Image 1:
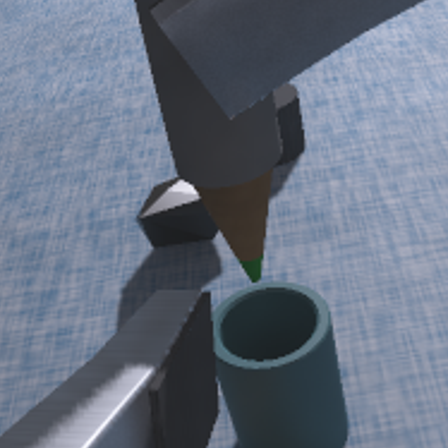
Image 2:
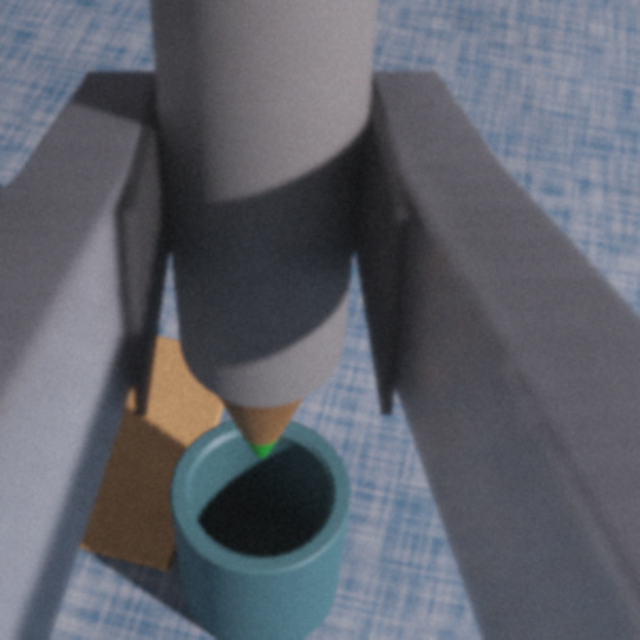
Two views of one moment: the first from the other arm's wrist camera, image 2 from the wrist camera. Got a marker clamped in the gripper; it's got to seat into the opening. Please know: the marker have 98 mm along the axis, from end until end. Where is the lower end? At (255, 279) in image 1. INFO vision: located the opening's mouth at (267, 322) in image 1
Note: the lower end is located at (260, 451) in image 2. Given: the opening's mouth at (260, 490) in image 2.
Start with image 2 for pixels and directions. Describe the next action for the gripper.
It's lined up and straight, so push it straight in.
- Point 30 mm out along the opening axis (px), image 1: (237, 197)
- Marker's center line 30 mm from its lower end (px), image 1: (225, 141)
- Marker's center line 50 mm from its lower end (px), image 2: (262, 199)
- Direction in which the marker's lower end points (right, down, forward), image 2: [0.00, 0.74, 0.67]
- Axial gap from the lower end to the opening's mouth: 11.2 mm
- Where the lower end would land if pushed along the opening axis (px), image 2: (260, 489)
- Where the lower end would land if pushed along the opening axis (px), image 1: (266, 323)
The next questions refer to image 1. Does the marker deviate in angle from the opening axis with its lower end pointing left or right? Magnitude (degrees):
0°
